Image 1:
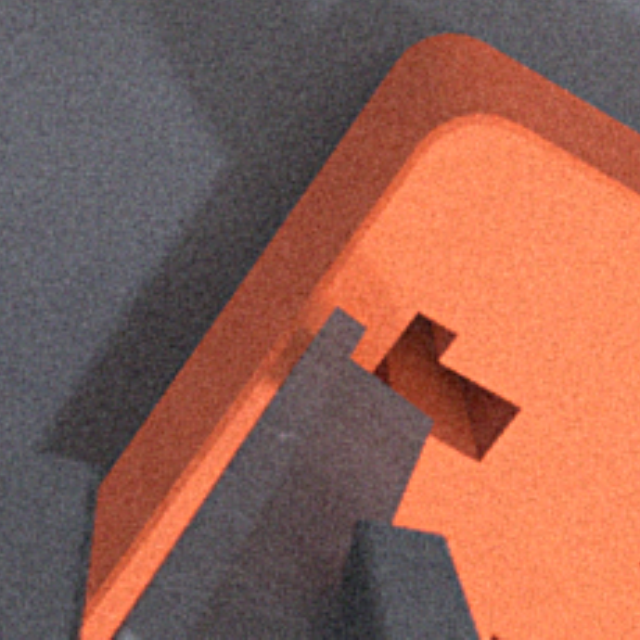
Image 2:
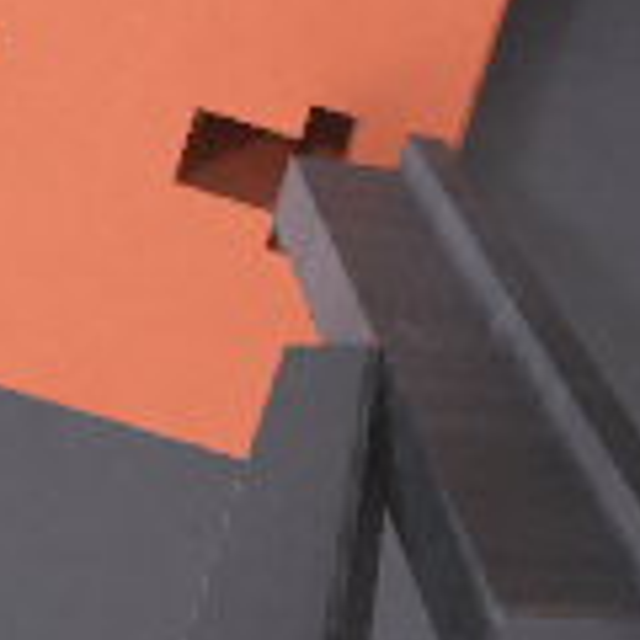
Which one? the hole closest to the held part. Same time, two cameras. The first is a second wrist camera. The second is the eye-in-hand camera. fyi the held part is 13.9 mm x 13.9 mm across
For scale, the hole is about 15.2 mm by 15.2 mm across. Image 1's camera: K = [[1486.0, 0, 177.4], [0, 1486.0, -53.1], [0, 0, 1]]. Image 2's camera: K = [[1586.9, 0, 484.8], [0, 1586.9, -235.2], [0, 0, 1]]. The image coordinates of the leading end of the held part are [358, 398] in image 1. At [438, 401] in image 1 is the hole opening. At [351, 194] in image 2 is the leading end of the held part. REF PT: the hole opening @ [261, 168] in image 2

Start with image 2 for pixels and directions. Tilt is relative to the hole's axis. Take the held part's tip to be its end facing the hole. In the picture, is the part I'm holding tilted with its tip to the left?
Yes
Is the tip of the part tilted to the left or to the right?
The tip is tilted to the left.
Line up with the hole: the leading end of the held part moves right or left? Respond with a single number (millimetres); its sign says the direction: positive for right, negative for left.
-8.8
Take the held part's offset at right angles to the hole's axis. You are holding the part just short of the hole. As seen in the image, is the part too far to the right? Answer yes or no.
Yes
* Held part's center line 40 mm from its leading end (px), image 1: [240, 619]
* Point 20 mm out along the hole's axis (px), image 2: [227, 262]
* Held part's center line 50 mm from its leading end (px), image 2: [539, 564]
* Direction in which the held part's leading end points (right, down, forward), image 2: [-0.32, -0.22, 0.92]
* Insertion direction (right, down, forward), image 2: [0.00, -0.14, 0.99]
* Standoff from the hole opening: 4.0 mm
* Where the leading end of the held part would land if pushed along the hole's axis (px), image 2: [355, 177]
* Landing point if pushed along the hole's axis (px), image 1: [356, 375]
